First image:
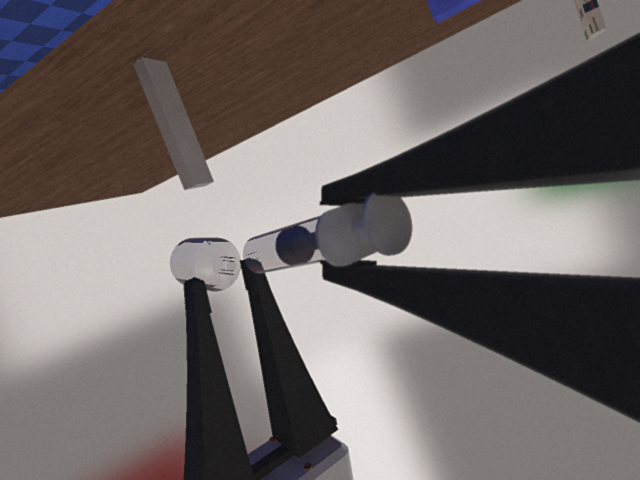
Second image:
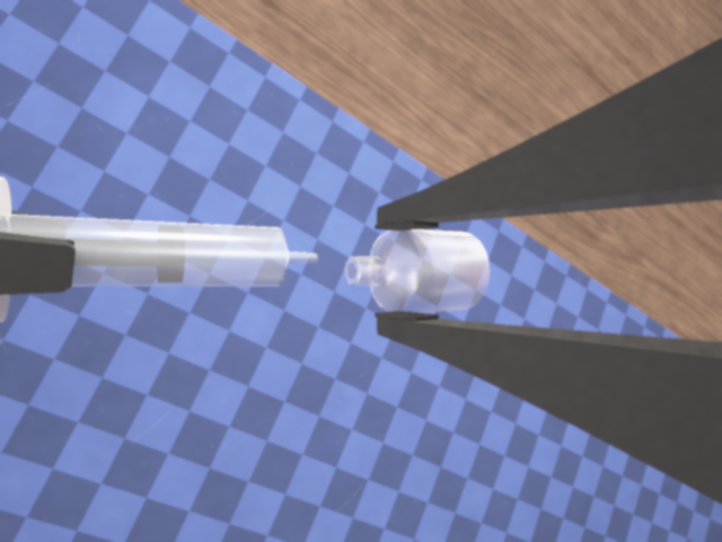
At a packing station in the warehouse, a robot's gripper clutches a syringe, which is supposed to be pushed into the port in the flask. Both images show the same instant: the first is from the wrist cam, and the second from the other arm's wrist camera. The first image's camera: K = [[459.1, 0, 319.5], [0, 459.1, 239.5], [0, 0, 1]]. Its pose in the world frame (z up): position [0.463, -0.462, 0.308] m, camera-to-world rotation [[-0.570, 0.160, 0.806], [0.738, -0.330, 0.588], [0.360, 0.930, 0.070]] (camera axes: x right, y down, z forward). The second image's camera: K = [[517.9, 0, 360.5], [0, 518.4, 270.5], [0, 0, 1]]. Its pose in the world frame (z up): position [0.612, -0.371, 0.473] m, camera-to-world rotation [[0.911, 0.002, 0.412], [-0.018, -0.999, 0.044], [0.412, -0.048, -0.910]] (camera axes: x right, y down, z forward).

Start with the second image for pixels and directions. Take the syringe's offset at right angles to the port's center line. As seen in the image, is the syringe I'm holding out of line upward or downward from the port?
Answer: upward
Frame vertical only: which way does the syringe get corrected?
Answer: Toward the bottom
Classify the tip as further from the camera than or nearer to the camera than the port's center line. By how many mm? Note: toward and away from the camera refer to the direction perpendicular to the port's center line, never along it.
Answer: 3.7 mm further
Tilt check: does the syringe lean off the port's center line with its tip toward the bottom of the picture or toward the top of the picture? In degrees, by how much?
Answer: 1° down
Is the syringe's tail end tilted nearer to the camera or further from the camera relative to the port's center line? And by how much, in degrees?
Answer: 9° further
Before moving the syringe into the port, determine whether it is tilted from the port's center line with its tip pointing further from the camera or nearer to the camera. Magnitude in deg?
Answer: 9° nearer
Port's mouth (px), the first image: (231, 266)
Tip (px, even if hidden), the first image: (247, 257)
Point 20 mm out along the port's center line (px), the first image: (251, 268)
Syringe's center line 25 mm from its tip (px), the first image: (273, 251)
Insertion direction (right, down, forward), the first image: [-0.62, 0.00, 0.79]
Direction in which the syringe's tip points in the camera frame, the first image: [-0.58, 0.15, 0.80]
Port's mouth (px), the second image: (351, 271)
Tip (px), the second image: (315, 257)
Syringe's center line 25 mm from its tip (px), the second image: (235, 255)
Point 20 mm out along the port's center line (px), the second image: (295, 271)
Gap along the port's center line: 11.1 mm
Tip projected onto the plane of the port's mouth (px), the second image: (345, 258)
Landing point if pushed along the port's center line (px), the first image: (237, 256)
